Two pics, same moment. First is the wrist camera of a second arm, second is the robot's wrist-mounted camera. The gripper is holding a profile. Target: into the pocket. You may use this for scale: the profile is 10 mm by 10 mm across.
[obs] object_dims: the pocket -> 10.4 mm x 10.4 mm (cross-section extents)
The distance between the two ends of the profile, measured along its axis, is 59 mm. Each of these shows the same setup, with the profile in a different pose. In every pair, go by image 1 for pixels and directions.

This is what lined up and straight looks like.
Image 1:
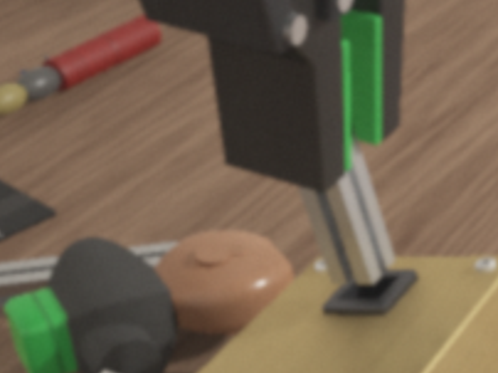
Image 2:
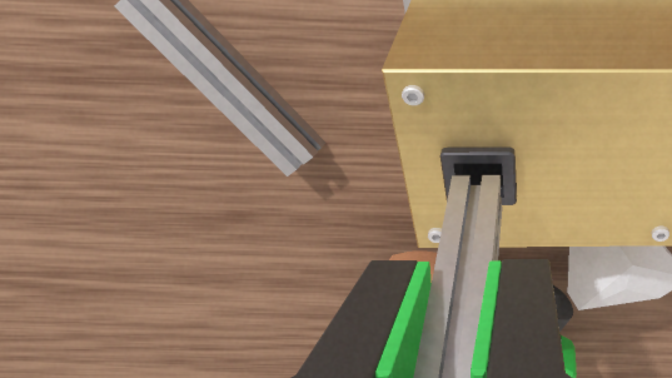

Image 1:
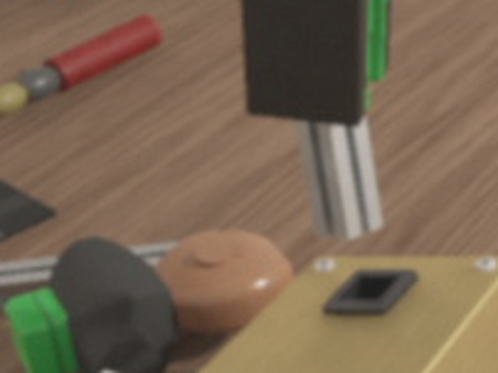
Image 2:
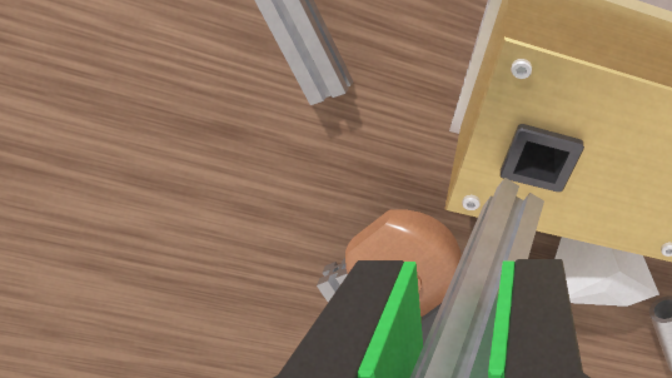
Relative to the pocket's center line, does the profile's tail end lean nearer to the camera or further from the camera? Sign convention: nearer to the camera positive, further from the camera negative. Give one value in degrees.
-8.1
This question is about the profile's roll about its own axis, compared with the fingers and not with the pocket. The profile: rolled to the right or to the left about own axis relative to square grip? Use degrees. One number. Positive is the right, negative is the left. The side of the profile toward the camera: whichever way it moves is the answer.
-31.6
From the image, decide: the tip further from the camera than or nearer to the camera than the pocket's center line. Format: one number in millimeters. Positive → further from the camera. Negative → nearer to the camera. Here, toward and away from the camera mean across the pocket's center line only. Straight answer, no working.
6
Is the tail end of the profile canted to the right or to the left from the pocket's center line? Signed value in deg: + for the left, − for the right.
-8.6
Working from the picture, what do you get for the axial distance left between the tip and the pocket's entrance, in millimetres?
11 mm

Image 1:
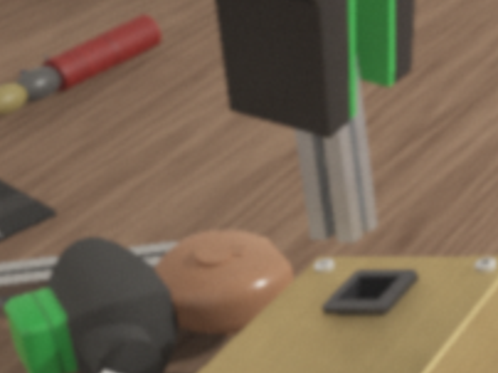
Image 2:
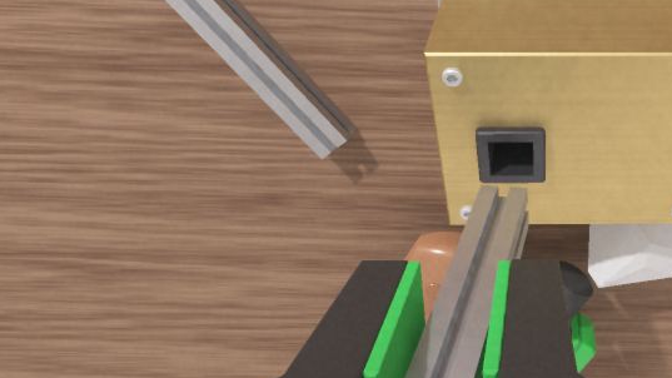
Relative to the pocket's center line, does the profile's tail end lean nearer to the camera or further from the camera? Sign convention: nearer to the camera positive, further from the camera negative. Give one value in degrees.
-2.2
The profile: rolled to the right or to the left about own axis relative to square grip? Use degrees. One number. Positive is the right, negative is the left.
1.1
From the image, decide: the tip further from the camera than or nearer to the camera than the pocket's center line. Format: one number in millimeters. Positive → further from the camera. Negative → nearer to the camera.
2
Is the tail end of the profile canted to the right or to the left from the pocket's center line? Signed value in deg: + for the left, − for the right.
-10.2
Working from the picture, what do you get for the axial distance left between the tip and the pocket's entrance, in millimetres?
13 mm

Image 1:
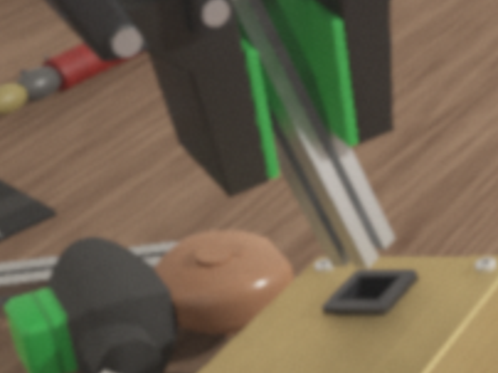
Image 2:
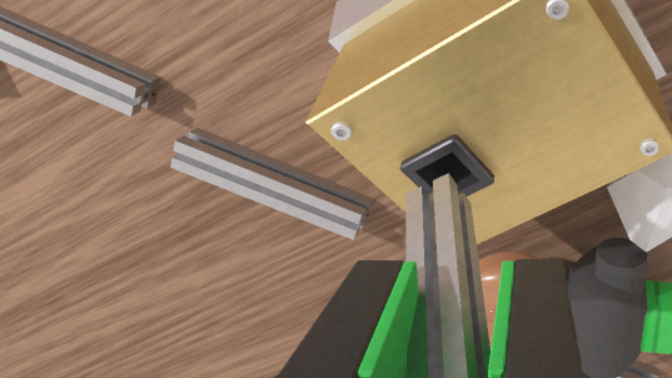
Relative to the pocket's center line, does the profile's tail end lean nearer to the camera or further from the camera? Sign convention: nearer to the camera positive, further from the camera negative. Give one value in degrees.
5.0
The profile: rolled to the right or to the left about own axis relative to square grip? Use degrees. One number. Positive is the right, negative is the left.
23.5
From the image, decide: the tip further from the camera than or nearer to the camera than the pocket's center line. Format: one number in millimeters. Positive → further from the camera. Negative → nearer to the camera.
-1
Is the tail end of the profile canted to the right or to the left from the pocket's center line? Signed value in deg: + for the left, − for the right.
7.9
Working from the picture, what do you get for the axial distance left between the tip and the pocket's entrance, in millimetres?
8 mm
